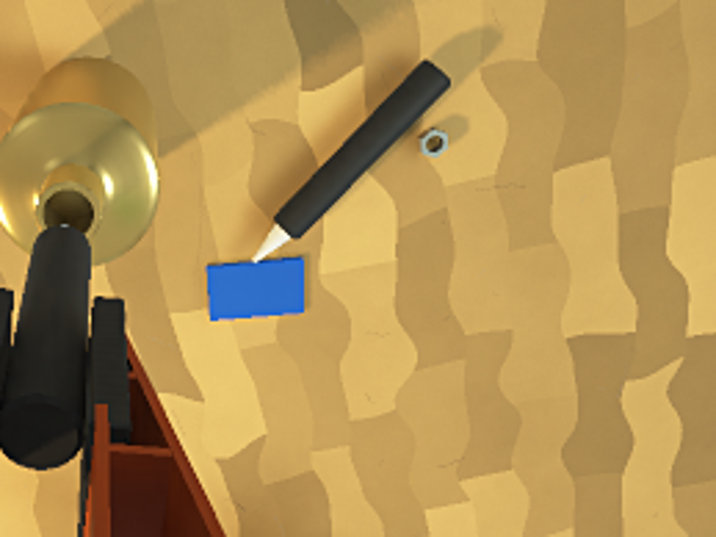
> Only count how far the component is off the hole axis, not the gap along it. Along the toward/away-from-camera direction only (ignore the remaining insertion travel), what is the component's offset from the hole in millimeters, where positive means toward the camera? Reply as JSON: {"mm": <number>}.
{"mm": 5.5}

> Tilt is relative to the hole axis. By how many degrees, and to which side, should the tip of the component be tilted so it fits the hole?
2.0° to the right

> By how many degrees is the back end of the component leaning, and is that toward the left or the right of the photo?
2.0°, toward the right.

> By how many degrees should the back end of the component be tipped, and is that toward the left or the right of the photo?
2.0°, toward the left.
